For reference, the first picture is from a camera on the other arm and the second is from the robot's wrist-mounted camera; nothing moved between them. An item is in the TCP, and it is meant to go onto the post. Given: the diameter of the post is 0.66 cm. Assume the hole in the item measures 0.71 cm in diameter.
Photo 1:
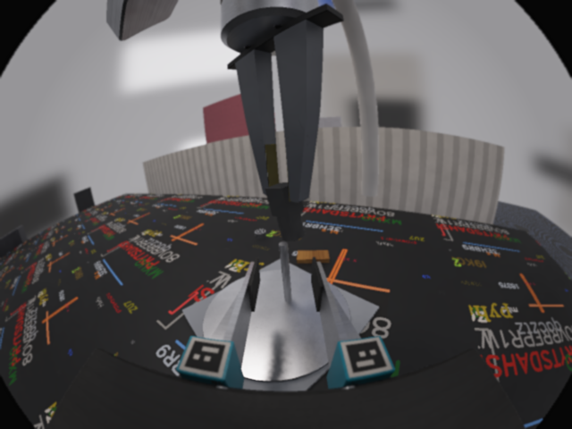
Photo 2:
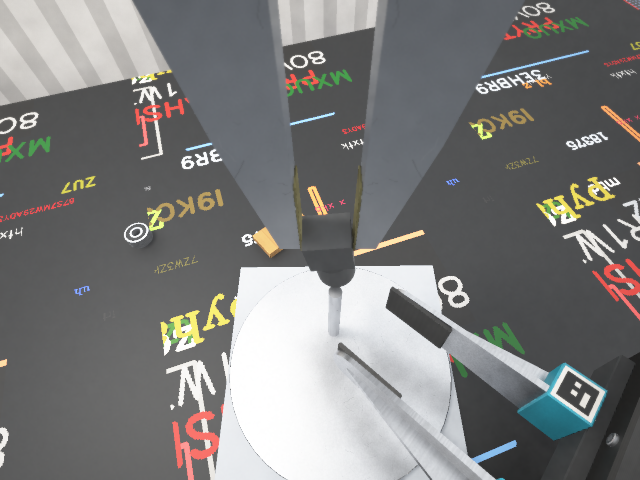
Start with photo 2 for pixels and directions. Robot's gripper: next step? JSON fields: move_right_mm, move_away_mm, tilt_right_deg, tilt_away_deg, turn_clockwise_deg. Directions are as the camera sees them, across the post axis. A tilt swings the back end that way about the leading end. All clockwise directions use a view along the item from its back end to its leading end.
{"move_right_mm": -0.1, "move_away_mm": -10.2, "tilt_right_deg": 7, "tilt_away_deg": 6, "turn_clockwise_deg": 0}
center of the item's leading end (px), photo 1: (293, 235)
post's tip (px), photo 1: (283, 243)
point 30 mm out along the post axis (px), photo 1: (279, 204)
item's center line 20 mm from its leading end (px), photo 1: (287, 211)
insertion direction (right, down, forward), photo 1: [0.07, 0.92, 0.40]
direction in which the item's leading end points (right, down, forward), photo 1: [0.23, 0.90, 0.37]
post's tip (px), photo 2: (335, 291)
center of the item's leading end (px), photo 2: (336, 269)
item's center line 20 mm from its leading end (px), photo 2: (331, 252)
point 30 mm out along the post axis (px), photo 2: (336, 260)
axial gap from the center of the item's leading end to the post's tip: 2.8 mm
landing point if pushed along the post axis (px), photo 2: (336, 272)
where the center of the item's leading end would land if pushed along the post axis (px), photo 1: (293, 239)
